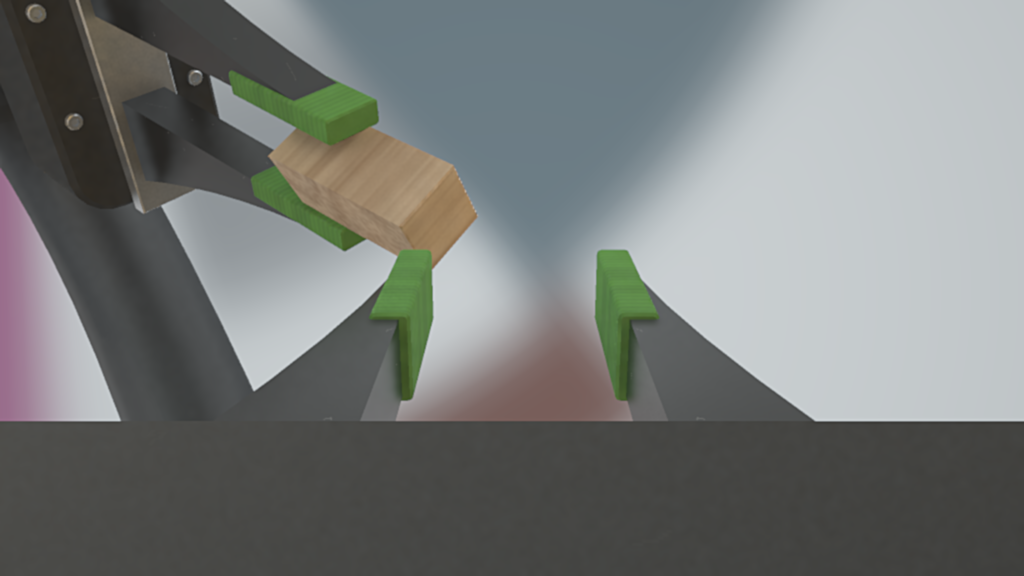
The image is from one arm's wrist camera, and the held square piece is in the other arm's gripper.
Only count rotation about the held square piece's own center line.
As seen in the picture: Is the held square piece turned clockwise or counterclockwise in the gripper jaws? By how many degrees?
counterclockwise, 23°
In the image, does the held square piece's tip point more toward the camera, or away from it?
toward
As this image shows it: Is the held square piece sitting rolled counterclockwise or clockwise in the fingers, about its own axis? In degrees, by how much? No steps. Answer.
counterclockwise, 23°
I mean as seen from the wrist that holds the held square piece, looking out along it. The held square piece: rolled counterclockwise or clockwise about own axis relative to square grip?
clockwise
